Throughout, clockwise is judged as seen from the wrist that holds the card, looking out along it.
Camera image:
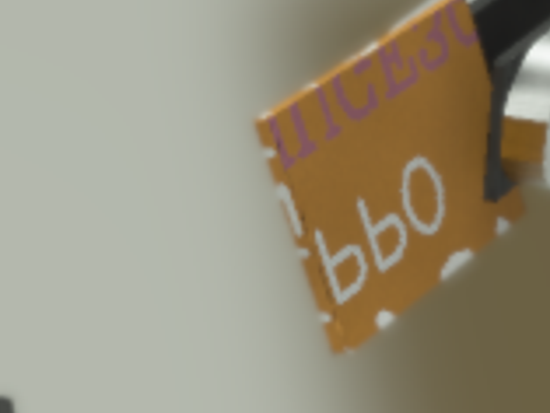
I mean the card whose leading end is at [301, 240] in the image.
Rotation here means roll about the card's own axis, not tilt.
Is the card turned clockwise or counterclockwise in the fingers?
clockwise
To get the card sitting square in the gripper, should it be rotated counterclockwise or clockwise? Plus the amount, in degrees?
21° counterclockwise
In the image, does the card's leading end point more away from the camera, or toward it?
toward
